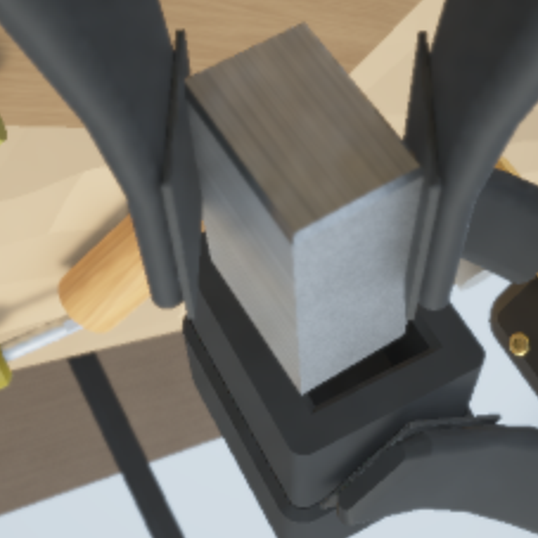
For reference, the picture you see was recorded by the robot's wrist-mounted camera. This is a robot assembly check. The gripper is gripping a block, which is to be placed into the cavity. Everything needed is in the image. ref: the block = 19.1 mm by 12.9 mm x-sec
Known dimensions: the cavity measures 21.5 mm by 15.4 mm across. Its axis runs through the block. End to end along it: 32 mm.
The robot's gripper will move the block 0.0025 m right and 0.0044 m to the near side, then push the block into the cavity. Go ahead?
No. That move goes the wrong way. Tilt the block's rear end 3° to the far side, pivoting on its tip. Roll it 3° clockwise, as seen from its rear end. Move the block 0.0025 m right and 0.0044 m to the far side. Then slide it straight in.

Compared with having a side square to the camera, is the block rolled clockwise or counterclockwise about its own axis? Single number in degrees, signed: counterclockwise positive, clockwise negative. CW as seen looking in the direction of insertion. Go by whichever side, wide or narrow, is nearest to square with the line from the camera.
30

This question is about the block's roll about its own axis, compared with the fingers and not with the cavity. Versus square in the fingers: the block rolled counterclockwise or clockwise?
Counterclockwise

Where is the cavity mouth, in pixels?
(327, 300)

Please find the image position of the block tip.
(305, 298)

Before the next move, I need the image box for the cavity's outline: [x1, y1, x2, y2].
[229, 209, 431, 402]

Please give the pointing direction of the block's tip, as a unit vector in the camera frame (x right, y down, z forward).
[0.01, 0.49, 0.87]

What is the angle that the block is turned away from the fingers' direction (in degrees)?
3°

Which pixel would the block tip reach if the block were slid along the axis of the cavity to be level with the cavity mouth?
(305, 332)
